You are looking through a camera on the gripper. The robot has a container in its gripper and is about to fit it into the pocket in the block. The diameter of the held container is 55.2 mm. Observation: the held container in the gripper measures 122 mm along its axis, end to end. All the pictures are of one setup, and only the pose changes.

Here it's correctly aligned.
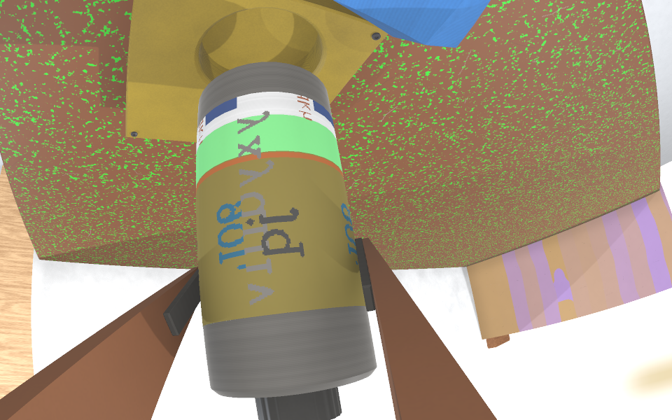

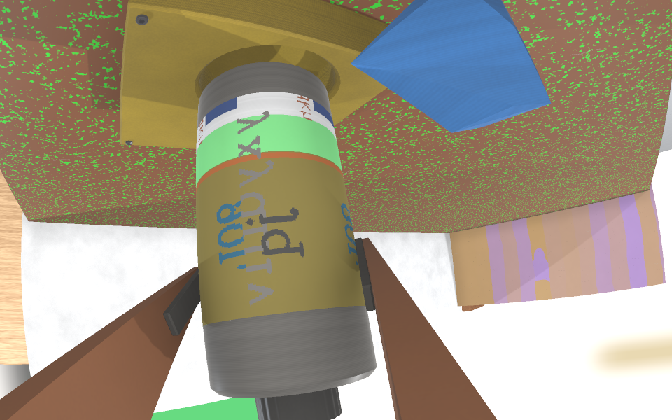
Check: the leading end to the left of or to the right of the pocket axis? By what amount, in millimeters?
left, 2 mm

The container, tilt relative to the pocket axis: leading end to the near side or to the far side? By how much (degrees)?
far side, 10 degrees
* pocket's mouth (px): [267, 88]
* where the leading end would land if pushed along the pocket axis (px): [263, 91]
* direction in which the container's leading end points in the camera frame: [-0.16, -0.93, 0.34]
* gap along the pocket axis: 6 mm

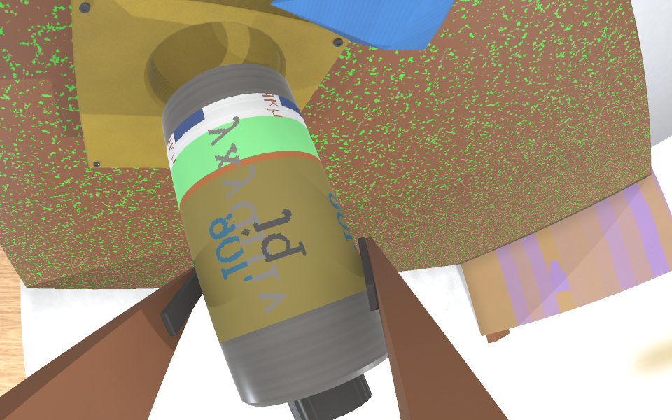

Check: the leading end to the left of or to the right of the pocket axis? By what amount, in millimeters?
right, 4 mm

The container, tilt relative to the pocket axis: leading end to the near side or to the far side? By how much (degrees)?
near side, 2 degrees
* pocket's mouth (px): [215, 77]
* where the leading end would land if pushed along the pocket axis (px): [224, 81]
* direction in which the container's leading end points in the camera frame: [-0.37, -0.89, 0.25]
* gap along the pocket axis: 15 mm

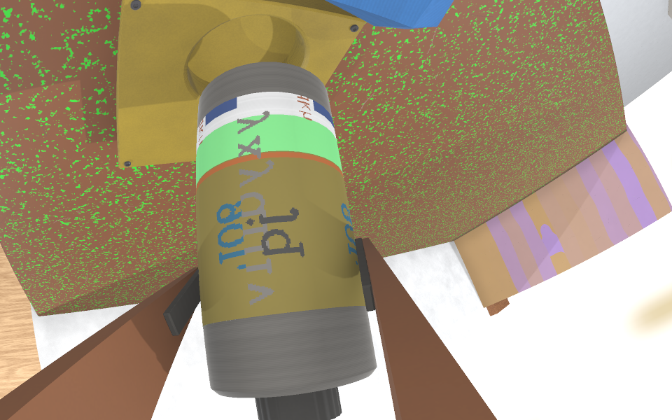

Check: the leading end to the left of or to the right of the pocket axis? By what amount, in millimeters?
right, 1 mm
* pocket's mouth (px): [248, 67]
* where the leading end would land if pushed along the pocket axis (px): [248, 60]
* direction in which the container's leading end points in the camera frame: [-0.16, -0.93, 0.34]
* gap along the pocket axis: 28 mm

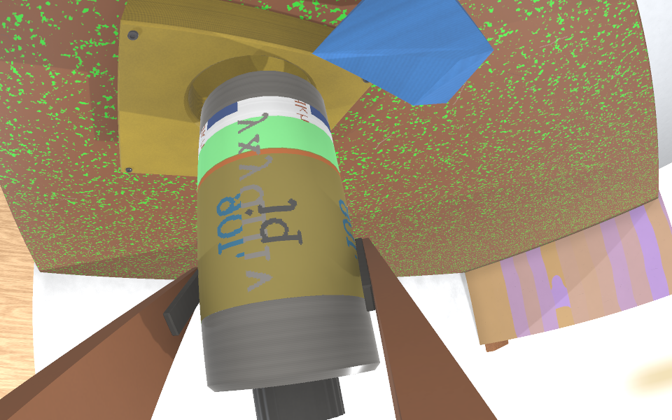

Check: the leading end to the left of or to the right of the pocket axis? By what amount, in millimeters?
right, 5 mm

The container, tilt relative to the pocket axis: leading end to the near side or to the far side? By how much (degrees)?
far side, 7 degrees
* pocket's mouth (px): [250, 103]
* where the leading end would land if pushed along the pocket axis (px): [262, 98]
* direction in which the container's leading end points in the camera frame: [-0.18, -0.88, 0.44]
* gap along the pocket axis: 10 mm

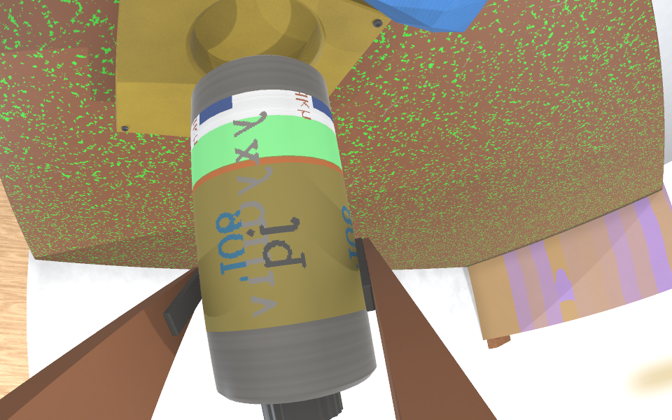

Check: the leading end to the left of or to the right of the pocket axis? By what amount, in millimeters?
0 mm

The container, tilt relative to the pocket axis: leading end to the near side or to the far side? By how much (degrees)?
near side, 6 degrees
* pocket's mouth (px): [255, 47]
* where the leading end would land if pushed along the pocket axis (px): [257, 51]
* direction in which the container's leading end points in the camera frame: [-0.16, -0.96, 0.23]
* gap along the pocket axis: 26 mm

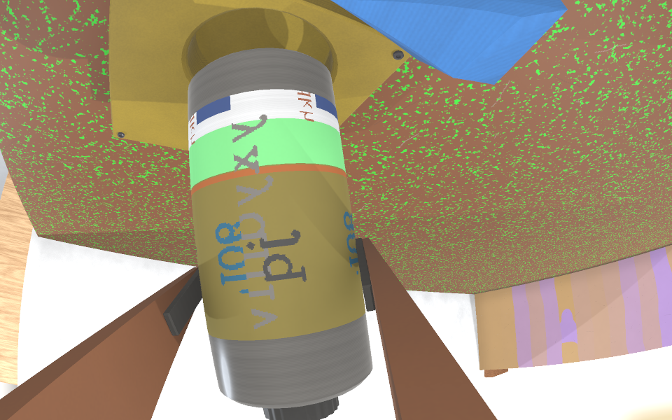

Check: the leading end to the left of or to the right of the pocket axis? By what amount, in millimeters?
right, 1 mm

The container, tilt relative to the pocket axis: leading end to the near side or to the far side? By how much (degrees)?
near side, 12 degrees
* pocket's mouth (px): [258, 69]
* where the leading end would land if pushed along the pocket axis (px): [261, 70]
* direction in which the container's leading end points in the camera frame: [-0.14, -0.98, 0.11]
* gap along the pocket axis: 7 mm

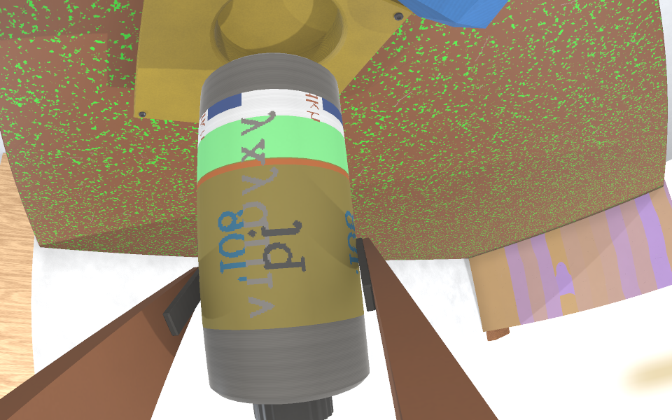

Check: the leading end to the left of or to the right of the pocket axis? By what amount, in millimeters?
left, 6 mm

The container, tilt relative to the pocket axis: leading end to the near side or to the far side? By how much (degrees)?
near side, 6 degrees
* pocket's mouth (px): [279, 36]
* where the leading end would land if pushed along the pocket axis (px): [266, 39]
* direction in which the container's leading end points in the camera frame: [-0.10, -0.97, 0.22]
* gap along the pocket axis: 31 mm
